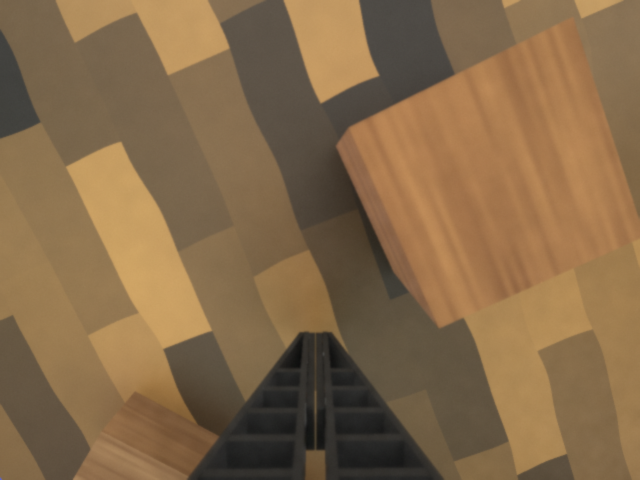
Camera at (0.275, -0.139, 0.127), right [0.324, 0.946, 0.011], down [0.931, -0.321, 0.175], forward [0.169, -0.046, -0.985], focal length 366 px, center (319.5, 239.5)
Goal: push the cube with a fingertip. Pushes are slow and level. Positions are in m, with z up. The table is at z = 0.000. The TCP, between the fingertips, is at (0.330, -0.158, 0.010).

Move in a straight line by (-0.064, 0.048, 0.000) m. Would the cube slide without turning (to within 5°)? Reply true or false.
false

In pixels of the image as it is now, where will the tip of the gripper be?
(395, 116)

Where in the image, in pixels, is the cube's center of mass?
(457, 181)

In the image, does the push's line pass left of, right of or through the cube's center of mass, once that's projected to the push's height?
Left of it
